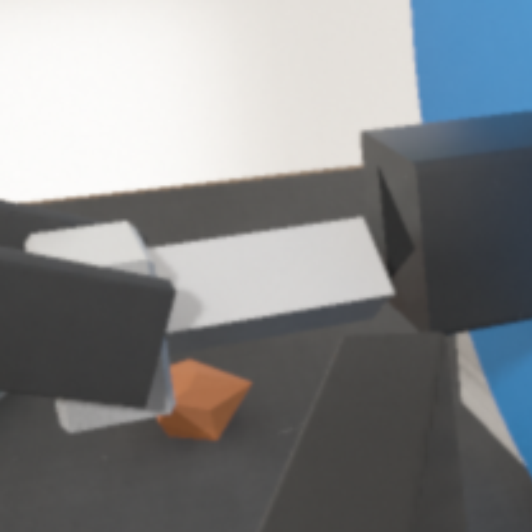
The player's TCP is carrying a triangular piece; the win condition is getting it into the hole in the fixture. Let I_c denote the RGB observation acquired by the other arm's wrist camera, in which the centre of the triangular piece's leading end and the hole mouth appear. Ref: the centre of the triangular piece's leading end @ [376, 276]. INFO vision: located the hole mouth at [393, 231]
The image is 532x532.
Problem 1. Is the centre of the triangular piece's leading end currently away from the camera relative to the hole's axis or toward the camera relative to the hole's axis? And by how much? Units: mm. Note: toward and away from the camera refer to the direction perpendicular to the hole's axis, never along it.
Toward, 2.5 mm
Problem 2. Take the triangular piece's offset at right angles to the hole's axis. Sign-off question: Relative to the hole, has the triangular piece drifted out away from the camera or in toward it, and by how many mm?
In toward the camera, 2.5 mm
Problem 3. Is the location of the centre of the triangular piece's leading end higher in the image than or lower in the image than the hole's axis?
Lower
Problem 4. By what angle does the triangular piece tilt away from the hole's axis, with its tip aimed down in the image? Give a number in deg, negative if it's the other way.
0
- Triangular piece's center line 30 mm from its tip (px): [181, 308]
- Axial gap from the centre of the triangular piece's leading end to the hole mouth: 4.6 mm
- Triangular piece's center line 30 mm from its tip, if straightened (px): [181, 308]
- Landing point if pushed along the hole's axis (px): [404, 272]
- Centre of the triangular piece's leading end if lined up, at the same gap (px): [365, 235]
